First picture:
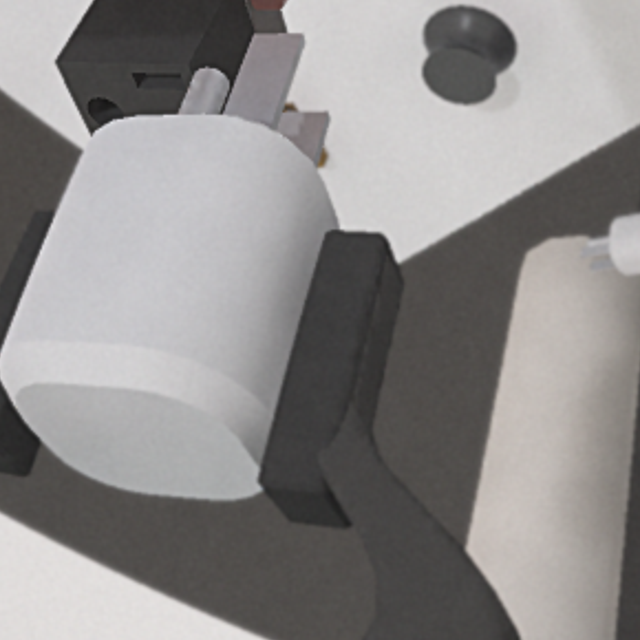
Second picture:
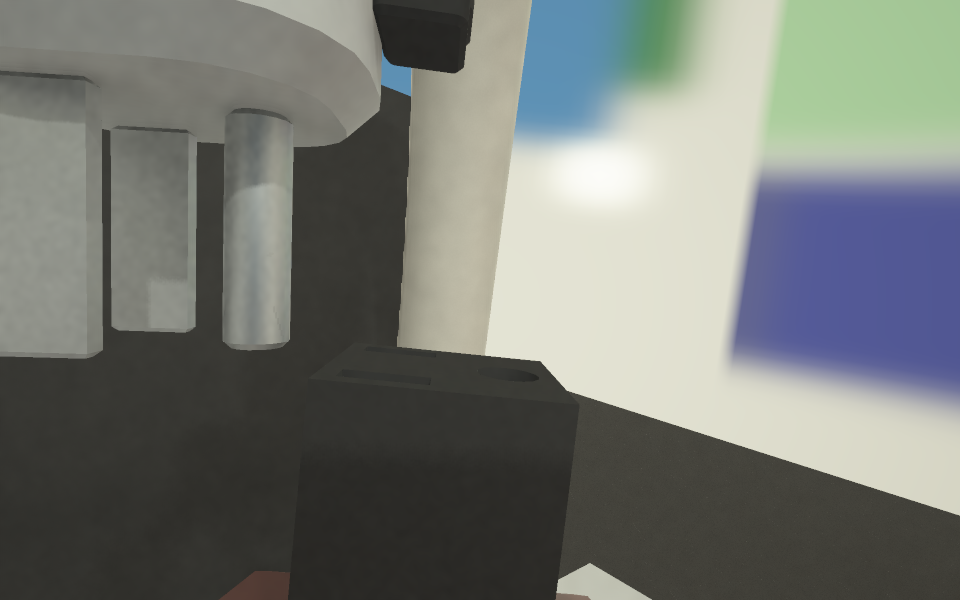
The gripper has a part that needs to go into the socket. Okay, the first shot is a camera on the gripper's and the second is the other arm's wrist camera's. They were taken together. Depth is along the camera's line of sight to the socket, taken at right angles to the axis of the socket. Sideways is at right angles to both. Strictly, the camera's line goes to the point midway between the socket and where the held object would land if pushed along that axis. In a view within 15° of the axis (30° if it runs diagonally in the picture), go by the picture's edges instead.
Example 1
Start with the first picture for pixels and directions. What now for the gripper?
Tilt the part's rear end 3 degrees left and 2 degrees away from the camera, pivoting on its leading end. Shift the part 11.3 mm left and 19.6 mm away from the camera. Then guide it straight in.
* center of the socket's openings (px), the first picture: x=141, y=115
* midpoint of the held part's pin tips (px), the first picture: x=255, y=77
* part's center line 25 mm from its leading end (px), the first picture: x=199, y=237
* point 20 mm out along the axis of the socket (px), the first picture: x=85, y=229
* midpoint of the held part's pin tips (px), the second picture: x=177, y=343
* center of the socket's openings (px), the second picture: x=447, y=368
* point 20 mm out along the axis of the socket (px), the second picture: x=469, y=158
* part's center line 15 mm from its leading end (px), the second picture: x=178, y=144
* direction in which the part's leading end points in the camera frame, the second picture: [-0.04, 1.00, 0.07]
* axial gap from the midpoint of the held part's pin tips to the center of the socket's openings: 1.6 mm
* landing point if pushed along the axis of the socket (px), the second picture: x=176, y=364
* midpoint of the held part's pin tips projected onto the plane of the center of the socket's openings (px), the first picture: x=259, y=68
